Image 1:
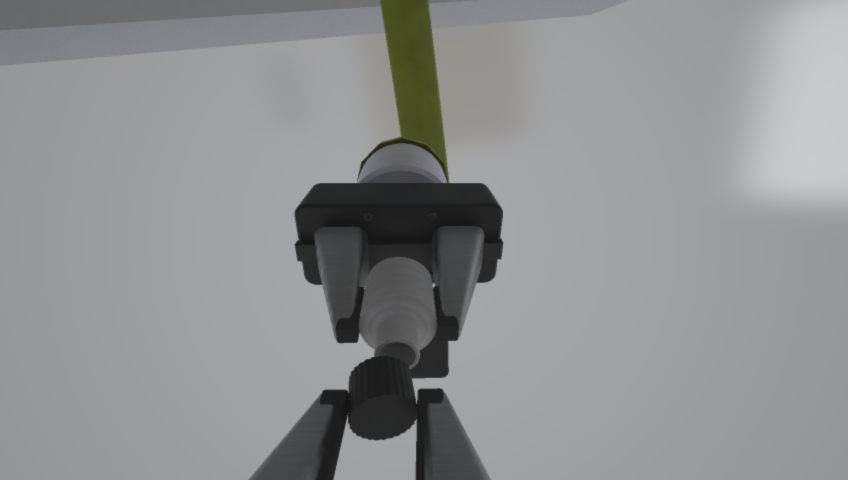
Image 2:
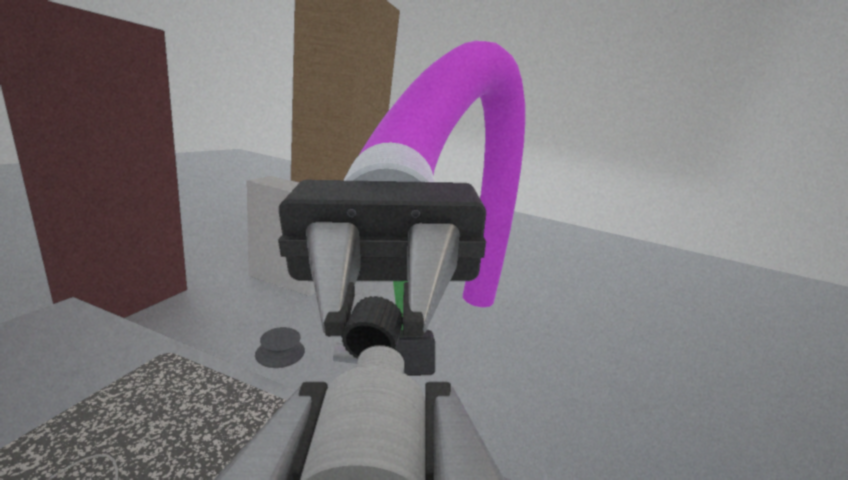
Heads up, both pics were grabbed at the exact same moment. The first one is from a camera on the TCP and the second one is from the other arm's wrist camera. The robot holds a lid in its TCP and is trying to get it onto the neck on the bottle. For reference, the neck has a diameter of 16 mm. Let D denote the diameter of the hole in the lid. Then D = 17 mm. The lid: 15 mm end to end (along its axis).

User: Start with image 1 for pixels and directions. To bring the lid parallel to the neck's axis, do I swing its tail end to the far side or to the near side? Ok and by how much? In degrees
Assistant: 1.4° to the near side
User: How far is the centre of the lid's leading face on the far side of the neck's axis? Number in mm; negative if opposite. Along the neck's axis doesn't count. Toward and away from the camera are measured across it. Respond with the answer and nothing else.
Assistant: 2.2
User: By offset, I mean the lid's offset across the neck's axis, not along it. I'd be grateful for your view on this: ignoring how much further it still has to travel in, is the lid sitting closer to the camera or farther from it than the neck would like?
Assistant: farther
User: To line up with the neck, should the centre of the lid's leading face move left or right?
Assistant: Right
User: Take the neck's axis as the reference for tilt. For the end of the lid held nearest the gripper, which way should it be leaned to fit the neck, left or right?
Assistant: left
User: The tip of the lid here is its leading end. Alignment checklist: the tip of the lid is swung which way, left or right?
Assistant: left
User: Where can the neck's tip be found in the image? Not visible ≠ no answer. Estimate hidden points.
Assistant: (396,356)
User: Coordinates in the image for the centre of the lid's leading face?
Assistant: (380,378)
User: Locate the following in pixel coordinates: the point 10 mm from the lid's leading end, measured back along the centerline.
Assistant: (382,404)
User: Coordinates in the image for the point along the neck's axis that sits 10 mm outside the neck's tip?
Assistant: (396,379)
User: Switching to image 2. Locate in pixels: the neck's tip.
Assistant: (381,363)
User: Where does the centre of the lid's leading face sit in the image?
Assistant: (368,343)
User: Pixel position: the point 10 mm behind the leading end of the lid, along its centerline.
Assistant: (375,324)
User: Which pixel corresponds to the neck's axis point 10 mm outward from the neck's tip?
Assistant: (383,342)
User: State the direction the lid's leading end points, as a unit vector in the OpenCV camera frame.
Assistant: [-0.13, 0.48, -0.87]
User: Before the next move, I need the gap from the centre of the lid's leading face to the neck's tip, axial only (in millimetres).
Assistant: 7.8
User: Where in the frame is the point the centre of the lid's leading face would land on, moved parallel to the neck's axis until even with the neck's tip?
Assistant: (365,359)
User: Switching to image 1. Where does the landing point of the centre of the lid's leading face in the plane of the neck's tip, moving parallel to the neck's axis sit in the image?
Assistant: (381,360)
